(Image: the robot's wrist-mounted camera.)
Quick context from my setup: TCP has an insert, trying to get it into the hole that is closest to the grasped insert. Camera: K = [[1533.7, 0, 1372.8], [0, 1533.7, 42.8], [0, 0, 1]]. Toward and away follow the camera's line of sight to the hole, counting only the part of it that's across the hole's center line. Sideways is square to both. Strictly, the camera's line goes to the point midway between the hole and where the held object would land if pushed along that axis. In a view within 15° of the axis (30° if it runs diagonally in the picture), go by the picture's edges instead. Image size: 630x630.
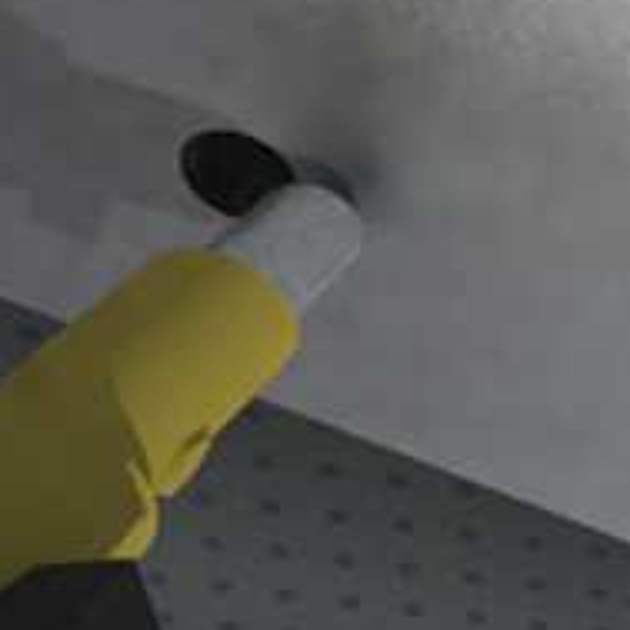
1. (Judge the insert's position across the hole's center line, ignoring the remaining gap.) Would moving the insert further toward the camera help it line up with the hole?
No
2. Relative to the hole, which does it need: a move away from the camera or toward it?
away
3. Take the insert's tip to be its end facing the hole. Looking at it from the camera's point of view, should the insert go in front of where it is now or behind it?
behind
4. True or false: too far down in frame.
True
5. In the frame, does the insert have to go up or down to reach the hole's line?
It has to go up in the frame.
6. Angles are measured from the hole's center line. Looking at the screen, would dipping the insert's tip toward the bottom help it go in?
No
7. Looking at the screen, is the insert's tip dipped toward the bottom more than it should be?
Yes
